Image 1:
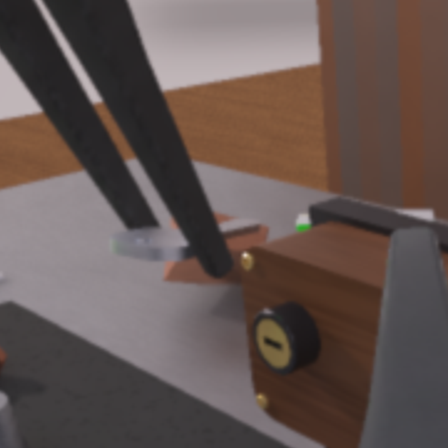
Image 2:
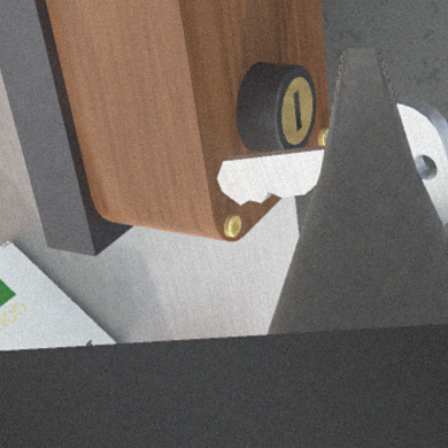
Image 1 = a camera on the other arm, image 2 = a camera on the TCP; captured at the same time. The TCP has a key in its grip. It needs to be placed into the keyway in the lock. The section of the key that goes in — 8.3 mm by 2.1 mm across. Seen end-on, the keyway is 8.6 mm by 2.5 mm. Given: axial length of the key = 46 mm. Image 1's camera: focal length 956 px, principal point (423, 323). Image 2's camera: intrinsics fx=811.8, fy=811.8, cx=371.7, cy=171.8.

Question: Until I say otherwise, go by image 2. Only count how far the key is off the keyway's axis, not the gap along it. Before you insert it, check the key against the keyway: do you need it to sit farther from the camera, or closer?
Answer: Farther
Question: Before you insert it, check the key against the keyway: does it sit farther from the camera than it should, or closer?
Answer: Closer
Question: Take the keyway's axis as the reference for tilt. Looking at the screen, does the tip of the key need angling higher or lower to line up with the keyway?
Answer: Higher
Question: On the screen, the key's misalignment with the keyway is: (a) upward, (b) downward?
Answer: (b) downward
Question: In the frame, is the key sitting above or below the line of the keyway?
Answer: Below
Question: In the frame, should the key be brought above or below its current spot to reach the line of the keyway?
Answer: Above
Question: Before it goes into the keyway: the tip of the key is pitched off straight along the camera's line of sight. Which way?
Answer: Away from the lens
